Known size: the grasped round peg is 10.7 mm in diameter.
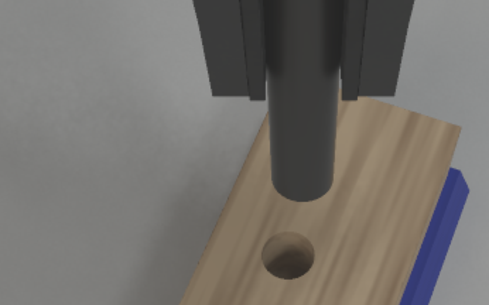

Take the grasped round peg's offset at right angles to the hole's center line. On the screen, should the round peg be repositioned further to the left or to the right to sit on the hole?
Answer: It should be repositioned further to the left.
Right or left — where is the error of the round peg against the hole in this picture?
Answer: Right
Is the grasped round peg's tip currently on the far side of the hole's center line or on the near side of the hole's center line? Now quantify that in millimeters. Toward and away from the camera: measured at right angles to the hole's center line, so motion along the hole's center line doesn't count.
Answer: Near side, 1 mm
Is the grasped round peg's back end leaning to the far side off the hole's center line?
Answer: Yes
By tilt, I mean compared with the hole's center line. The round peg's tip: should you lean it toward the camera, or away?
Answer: away
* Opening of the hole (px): (288, 255)
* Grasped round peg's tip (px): (302, 176)
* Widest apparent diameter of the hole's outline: 53 px
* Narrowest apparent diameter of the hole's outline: 48 px
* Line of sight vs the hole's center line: 28°
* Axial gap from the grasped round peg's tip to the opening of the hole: 29 mm
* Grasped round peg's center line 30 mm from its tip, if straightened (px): (302, 50)
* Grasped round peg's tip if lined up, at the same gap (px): (285, 174)
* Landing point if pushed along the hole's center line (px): (302, 257)
